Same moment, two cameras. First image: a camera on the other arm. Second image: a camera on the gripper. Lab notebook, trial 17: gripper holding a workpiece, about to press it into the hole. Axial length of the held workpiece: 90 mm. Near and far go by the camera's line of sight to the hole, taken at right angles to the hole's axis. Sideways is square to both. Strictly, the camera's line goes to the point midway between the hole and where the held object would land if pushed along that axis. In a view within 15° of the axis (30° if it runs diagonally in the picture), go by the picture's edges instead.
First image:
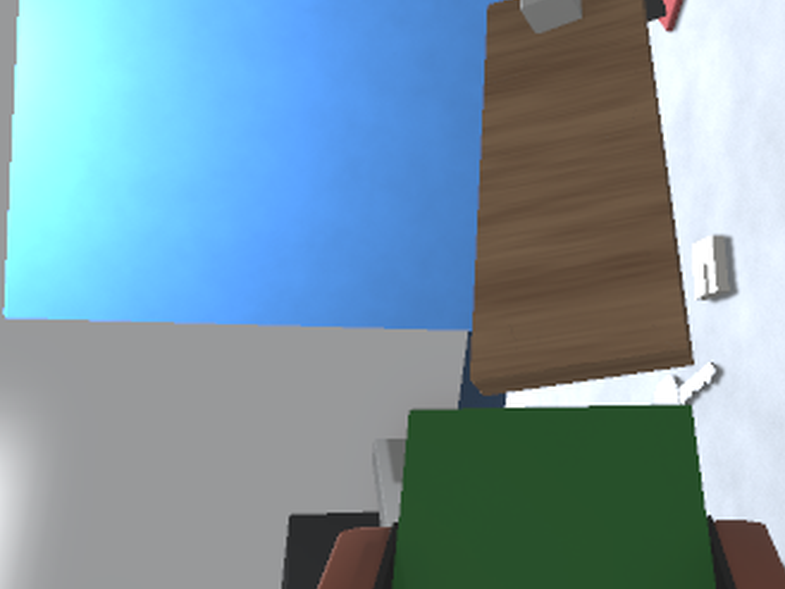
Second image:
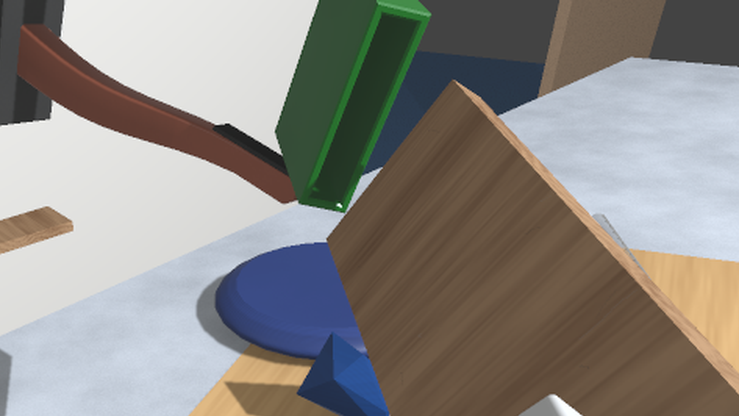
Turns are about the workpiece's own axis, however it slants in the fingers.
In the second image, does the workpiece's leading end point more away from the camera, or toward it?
away
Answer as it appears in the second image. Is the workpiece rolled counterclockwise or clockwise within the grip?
counterclockwise
